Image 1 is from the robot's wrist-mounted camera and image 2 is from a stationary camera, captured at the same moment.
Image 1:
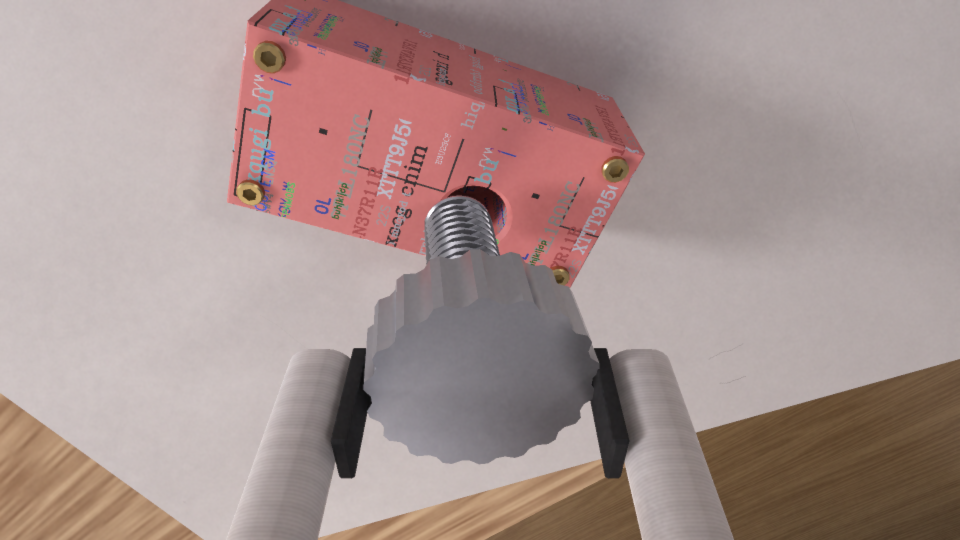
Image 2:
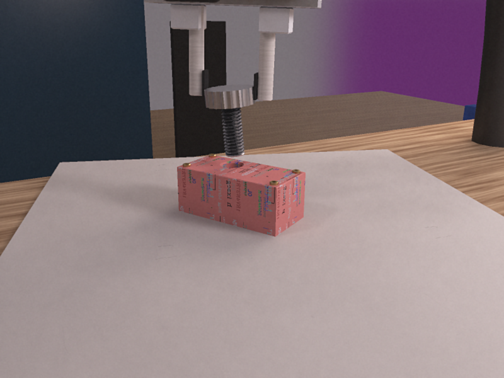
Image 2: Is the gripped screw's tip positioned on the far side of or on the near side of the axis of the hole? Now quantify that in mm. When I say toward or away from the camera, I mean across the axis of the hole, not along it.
near side, 5 mm

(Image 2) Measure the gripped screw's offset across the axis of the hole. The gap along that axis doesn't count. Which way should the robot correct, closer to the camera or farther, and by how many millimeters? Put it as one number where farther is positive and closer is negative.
+5 mm
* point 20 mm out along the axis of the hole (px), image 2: (231, 140)

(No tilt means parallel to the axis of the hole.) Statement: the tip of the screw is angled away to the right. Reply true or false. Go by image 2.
true
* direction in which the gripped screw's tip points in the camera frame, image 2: [0.08, 0.94, 0.32]
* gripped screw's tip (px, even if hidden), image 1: (457, 223)
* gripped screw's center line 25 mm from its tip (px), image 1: (467, 288)
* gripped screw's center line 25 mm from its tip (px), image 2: (232, 123)
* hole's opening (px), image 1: (473, 218)
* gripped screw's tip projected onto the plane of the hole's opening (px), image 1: (457, 202)

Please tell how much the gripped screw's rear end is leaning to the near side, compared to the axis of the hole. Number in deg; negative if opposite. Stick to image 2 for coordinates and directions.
-1
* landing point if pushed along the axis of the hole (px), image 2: (235, 166)
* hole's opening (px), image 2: (231, 164)
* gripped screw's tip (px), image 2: (235, 154)
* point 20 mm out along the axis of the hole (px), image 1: (475, 264)
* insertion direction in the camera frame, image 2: [-0.01, 0.94, 0.33]

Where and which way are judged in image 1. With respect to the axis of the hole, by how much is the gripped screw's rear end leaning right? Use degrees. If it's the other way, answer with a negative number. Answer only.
5

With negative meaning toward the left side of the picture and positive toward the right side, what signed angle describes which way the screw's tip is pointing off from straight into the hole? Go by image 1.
-5°
